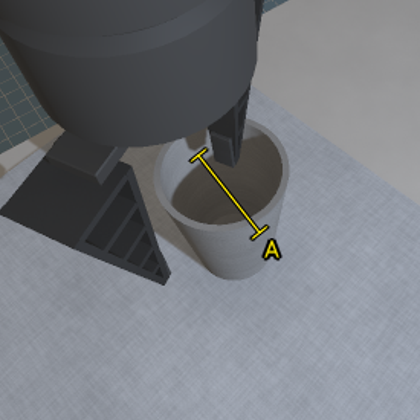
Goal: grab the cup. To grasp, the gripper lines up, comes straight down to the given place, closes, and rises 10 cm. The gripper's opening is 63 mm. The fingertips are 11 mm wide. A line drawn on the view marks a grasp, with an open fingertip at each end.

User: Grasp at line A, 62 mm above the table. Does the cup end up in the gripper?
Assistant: No
